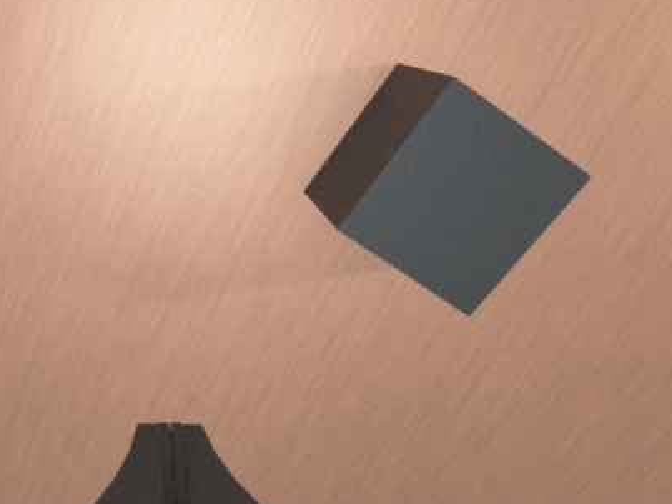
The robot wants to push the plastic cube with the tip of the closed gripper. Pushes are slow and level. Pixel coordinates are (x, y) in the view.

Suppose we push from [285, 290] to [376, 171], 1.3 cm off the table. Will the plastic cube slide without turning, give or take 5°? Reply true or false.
false
